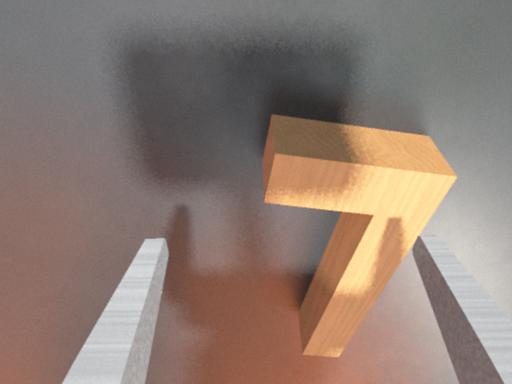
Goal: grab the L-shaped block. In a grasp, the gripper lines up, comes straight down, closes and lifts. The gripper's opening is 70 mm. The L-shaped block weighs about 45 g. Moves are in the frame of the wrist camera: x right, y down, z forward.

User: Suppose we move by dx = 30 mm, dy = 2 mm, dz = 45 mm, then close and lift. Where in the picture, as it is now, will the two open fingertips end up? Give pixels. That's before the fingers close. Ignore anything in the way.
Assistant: (268, 232) and (439, 231)

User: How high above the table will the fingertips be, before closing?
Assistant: 11 mm

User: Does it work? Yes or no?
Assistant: Yes
